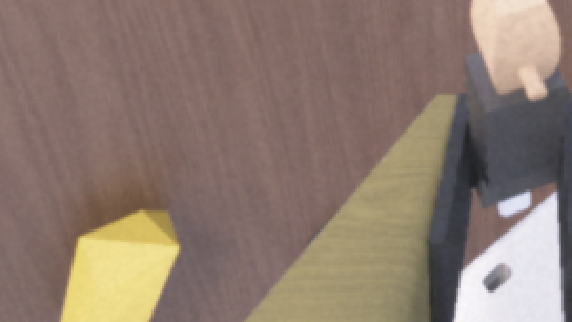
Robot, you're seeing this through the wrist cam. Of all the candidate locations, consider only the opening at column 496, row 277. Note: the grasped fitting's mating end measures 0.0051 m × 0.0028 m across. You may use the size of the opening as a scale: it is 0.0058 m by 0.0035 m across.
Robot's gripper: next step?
Tilt the grasped fitting's rear end 6° down in the image, pivoting on its leading end. Twist it 19° counterclockwise, as seen from its rear end. Move the grasped fitting 2.8 mm left and 6.8 mm down in the image. Then push it straight in.

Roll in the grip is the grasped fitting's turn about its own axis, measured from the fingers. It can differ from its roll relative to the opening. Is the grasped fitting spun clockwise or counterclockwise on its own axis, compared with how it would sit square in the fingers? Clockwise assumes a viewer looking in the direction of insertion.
counterclockwise

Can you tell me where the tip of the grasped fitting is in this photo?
[513, 204]

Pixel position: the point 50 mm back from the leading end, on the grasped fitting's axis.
[515, 38]

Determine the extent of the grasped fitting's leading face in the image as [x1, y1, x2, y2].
[496, 191, 531, 217]

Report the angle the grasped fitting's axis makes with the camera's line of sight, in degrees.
21°

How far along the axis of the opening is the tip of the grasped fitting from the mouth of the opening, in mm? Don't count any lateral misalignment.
Unclear from nearly end-on: probably 22 to 39 mm. A side view would settle it.

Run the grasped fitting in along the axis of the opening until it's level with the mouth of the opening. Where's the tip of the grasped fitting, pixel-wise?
[513, 240]

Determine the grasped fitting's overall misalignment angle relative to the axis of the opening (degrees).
6°

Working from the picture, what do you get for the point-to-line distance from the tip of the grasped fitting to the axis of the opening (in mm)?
7.3 mm
